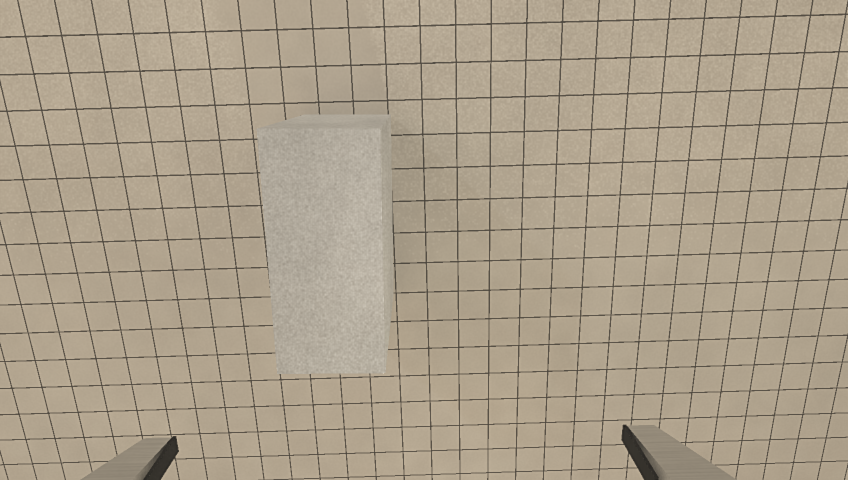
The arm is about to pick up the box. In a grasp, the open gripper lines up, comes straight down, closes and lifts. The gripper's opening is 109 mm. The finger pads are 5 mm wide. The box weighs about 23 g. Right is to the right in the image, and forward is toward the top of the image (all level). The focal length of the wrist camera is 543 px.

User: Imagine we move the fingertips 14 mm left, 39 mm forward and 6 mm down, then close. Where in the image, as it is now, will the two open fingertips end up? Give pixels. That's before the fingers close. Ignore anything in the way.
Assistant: [107, 284] and [568, 273]

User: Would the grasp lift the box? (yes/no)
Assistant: no

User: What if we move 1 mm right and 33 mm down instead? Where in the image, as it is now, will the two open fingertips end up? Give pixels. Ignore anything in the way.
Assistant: [226, 373] and [585, 364]

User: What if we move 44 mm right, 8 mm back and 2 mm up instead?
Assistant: [357, 475] and [795, 463]
